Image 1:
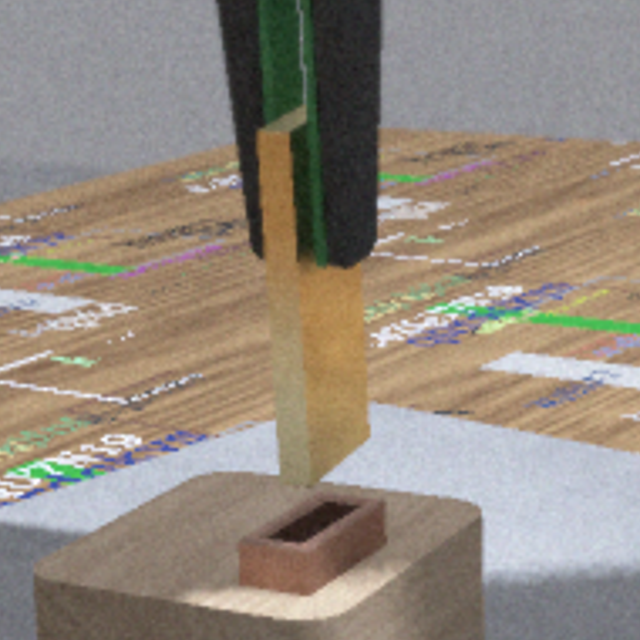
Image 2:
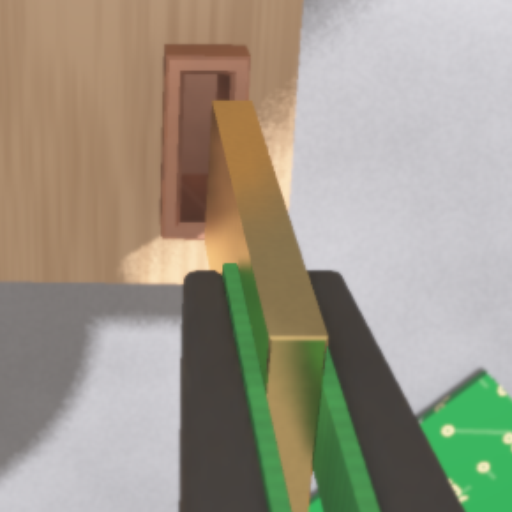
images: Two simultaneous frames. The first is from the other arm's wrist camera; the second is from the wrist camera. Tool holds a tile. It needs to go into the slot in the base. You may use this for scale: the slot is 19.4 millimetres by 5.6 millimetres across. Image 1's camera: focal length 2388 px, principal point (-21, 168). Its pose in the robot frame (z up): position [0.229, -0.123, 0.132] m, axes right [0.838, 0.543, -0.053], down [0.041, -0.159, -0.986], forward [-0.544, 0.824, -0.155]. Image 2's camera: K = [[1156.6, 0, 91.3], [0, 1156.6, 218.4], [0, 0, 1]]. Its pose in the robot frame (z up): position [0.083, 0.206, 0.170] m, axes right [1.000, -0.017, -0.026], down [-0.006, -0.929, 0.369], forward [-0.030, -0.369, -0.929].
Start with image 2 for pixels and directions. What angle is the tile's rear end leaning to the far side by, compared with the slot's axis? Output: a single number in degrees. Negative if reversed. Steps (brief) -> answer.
If it were straight, the tile would be seen about 20° from end-on
It's seen about 27° from end-on
Its rear end leans 27 - 20 = 7° to the far side, so its tip points to the near side
So: 7
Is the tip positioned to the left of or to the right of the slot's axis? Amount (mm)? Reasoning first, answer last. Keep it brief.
Tip at (227, 172), slot at (204, 151)
Gap along the axis ≈ 8.3 mm
Pushed straight in, it lands at (221, 150)
Its miss has a component of 16.7 px right
Scale that way ≈ 8.09 px/mm
Offset = 16.7 / 8.09 = 2.1 mm
So: right, 2.1 mm
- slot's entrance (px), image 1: (313, 519)
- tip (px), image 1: (326, 461)
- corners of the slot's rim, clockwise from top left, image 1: (261, 536), (326, 497), (362, 502), (299, 542)
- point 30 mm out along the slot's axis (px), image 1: (306, 302)
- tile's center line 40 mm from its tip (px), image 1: (308, 175)
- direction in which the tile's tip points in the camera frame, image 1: [0.09, 0.96, 0.26]
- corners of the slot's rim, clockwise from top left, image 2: (184, 75), (231, 75), (224, 224), (180, 223)
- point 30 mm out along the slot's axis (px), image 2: (224, 245)
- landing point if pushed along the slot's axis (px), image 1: (327, 520)
